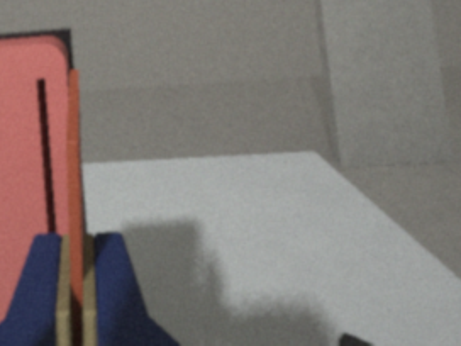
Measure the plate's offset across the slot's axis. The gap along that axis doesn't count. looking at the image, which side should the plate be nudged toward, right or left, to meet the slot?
left
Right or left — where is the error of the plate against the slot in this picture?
Right
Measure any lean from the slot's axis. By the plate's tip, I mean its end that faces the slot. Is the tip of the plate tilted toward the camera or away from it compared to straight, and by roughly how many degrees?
Toward the camera, 7°
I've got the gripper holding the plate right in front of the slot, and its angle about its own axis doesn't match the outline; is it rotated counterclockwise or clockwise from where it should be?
It's rotated 3° clockwise from where it should be.
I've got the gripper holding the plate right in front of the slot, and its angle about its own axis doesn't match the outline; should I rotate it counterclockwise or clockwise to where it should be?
Rotate it 3° counterclockwise.
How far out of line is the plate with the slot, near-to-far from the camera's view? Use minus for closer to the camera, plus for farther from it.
-4.8 mm
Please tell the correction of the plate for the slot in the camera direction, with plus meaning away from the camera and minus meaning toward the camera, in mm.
+4.8 mm
